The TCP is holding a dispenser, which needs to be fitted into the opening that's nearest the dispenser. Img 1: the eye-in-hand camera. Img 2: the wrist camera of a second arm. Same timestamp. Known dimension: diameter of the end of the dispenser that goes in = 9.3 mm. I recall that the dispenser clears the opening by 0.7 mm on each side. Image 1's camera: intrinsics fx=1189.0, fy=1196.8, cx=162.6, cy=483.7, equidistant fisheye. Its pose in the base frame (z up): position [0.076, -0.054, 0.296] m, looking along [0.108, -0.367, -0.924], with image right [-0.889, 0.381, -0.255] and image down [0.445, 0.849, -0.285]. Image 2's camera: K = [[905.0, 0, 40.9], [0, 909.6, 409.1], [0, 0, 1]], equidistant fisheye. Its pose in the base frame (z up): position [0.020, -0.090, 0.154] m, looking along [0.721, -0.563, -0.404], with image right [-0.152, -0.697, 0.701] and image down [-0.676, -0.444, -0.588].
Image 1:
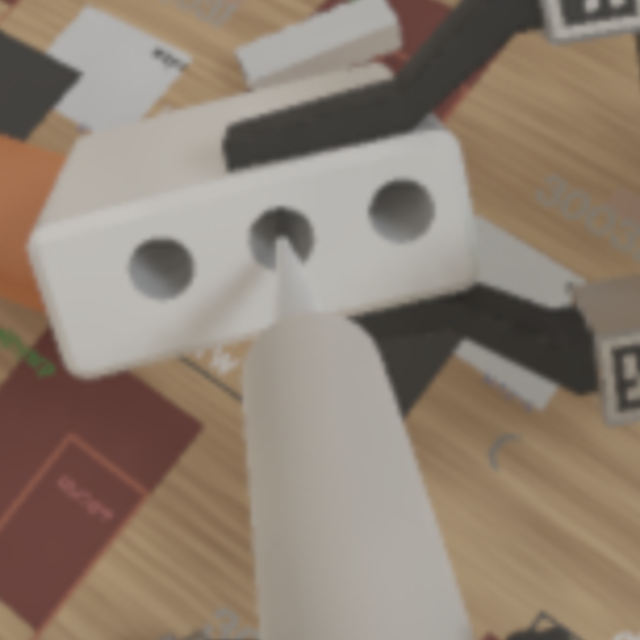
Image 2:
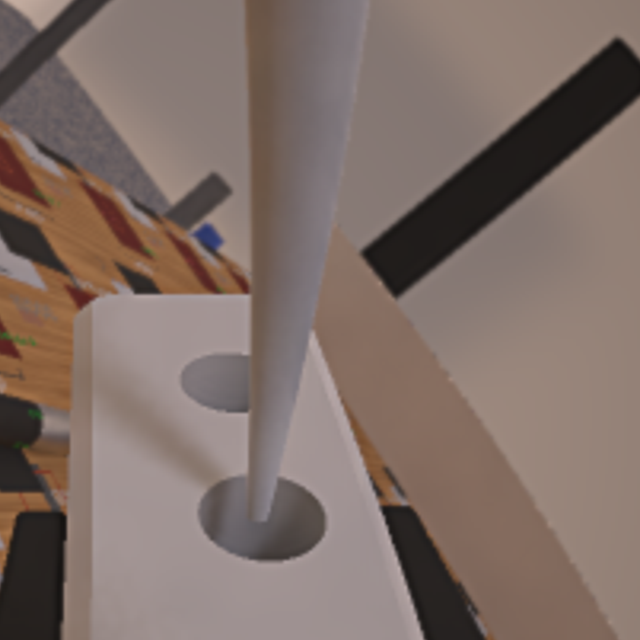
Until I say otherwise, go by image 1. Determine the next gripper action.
It's lined up and straight, so push it straight in.
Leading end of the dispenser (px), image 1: (282, 242)
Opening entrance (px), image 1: (281, 239)
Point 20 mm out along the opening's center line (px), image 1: (290, 280)
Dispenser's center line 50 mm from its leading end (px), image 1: (309, 366)
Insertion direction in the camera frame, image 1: [0.03, -0.48, 0.88]
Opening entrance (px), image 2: (262, 515)
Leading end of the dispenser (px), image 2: (257, 514)
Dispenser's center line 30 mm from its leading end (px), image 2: (296, 153)
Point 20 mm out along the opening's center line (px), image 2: (291, 294)
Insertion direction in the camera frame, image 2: [0.04, 0.82, 0.57]
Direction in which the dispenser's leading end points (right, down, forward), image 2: [0.04, 0.82, 0.58]
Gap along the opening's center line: 0 mm
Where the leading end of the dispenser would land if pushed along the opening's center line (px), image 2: (257, 516)
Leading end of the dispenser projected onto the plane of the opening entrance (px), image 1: (282, 242)
